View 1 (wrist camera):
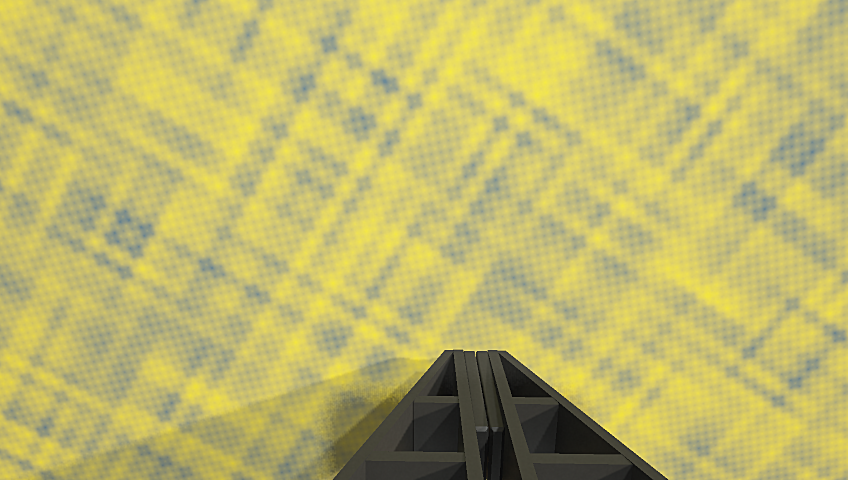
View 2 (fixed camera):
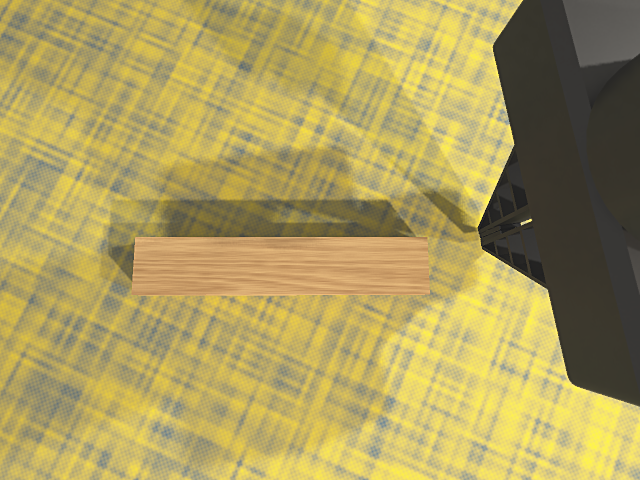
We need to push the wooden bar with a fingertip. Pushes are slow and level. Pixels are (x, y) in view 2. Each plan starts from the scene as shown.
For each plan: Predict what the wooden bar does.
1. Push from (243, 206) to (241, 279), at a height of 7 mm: It slides, and turns counterclockwise by about 20° (seen from above).
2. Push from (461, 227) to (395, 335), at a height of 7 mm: It slides, and turns clockwise by about 20° (seen from above).
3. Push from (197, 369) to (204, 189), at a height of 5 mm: It slides, and turns clockwise by about 40° (seen from above).
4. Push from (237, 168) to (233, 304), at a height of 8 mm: It slides, and turns counterclockwise by about 30° (seen from above).
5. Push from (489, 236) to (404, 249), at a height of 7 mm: It slides along with almost no turn.
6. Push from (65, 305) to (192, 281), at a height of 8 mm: It slides along with almost no turn.
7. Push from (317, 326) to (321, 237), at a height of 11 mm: It slides, and turns counterclockwise by about 25° (seen from above).
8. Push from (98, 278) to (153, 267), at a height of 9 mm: It slides along with almost no turn.
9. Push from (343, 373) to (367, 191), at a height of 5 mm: It slides, and turns counterclockwise by about 40° (seen from above).
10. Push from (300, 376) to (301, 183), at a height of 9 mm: It slides, and turns counterclockwise by about 45° (seen from above).
